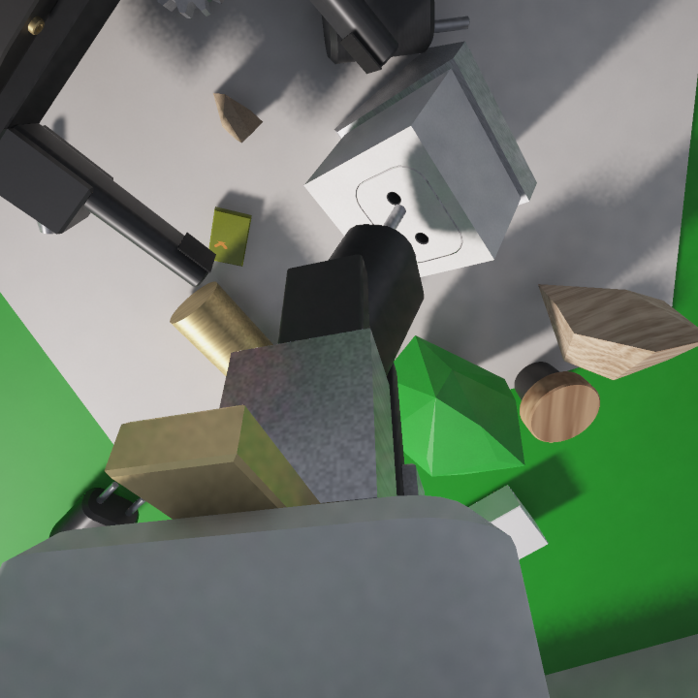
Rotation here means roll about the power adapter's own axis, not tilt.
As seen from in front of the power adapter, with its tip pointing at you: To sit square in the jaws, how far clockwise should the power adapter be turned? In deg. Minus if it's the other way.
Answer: -2

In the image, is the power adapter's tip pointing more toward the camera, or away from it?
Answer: away
